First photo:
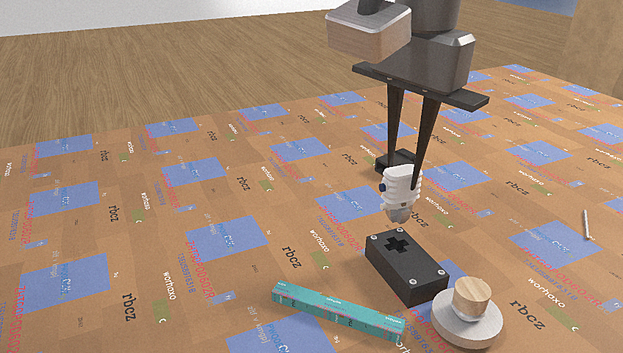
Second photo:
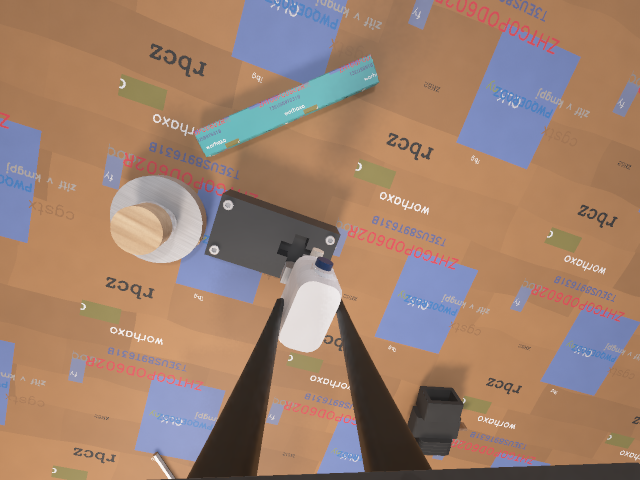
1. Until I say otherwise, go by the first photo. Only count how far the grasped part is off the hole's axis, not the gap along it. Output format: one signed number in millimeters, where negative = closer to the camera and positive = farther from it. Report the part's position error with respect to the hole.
3.2
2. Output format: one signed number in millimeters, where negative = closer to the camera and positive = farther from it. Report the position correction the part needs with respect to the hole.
-3.2
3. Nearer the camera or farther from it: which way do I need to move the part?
Nearer the camera.
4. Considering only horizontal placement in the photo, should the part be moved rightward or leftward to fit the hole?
It should be moved rightward.
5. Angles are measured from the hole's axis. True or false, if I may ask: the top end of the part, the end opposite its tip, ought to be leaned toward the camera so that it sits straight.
True
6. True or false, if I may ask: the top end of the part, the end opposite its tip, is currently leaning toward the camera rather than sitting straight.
False
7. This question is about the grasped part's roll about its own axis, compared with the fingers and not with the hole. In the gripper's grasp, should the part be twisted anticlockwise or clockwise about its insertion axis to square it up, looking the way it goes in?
Anticlockwise
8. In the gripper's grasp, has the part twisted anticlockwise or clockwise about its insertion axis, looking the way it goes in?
Clockwise
